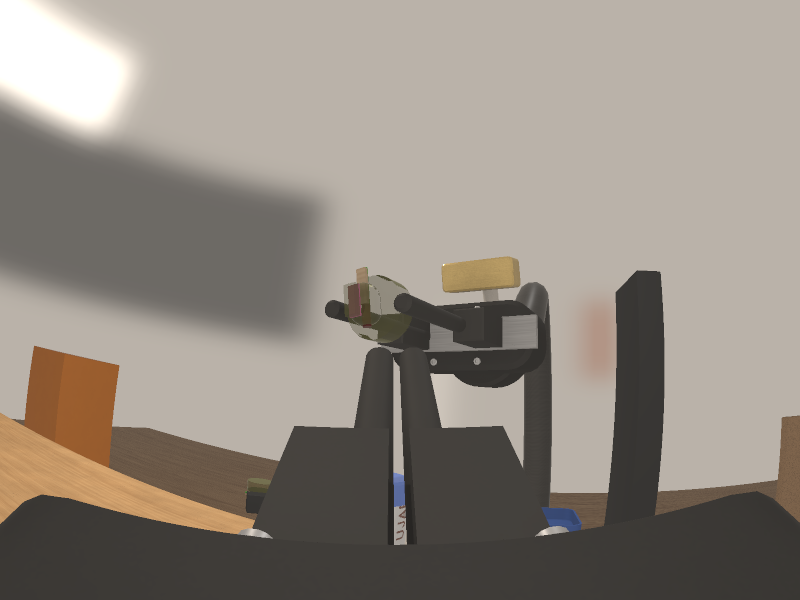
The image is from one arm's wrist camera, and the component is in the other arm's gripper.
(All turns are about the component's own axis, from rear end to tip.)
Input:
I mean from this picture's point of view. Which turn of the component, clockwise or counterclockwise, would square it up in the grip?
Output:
Clockwise

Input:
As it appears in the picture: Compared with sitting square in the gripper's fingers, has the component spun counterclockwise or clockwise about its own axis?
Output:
Counterclockwise
